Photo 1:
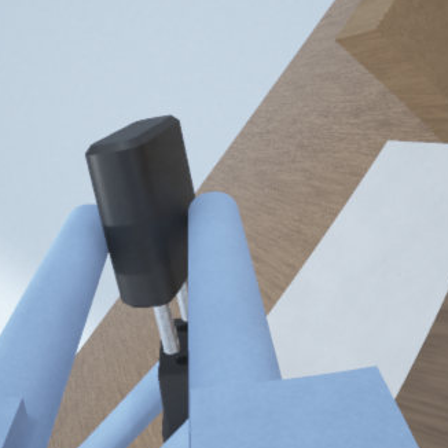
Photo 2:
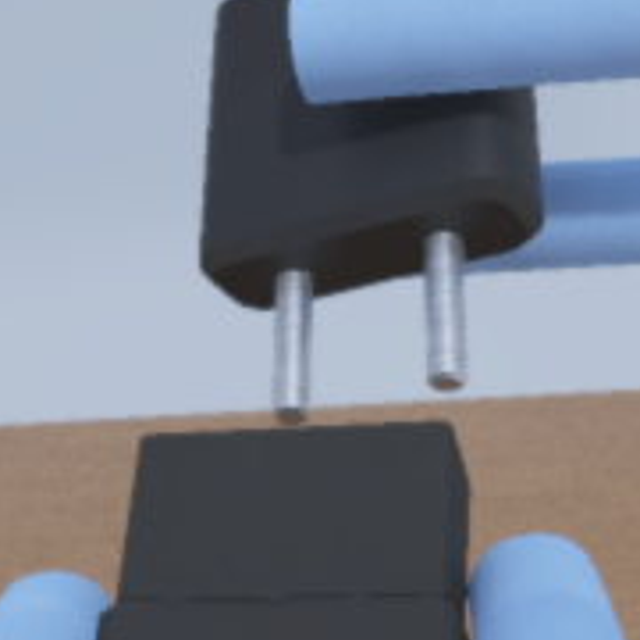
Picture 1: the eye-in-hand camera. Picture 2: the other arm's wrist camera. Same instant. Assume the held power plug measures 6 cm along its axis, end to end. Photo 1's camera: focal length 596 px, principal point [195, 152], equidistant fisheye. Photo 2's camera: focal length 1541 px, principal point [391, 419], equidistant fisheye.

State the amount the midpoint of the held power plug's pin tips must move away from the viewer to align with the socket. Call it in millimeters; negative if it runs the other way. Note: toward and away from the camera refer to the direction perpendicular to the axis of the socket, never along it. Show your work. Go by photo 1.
Photo 1: leading end at [181, 334], socket at [184, 343]
Photo 2: leading end at [367, 402], socket at [307, 460]
Let g be the gap along the axis, d the offset away from photo 1's camera, and s the offset to the right in photo 1
s ≈ -0.4 mm
In photo 1 it looks 2.7 mm out along the axis: 0.86 g + 0.51 d = 2.7
In photo 2 it looks 6.0 mm across the axis (right is positive): -0.98 d + 0.21 s = 6.0
Solving: g = 6.8 mm, d = -6.2 mm
Answer: 6.2
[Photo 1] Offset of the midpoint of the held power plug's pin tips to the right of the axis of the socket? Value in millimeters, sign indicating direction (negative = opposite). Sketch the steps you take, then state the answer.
Leading end at [181, 334], socket at [184, 343]
Gap along the axis ≈ 6.9 mm
Pushed straight in, it lands at [184, 354]
Its miss has a component of 1.4 px to the left
Scale that way ≈ 3.38 px/mm
Offset = 1.4 / 3.38 = 0.4 mm
Answer: -0.4
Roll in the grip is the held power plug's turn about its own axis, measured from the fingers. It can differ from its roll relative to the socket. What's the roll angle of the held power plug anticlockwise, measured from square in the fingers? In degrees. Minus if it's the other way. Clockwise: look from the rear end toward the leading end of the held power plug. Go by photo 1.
-14
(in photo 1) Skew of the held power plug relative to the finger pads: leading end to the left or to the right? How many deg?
right, 6 degrees
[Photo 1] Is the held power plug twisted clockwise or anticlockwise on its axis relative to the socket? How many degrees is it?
clockwise, 14 degrees
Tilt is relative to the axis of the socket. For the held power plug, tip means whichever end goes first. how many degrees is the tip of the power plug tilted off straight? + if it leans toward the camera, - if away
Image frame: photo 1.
+3°
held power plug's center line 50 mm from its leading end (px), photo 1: [142, 167]
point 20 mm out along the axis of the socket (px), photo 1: [176, 284]
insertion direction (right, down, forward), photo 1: [0.10, 0.97, 0.22]
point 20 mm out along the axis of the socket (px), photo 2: [321, 307]
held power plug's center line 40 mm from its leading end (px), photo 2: [367, 107]
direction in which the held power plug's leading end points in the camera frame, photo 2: [0.01, 0.90, -0.43]
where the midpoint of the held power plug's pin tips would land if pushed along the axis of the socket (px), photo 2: [363, 457]
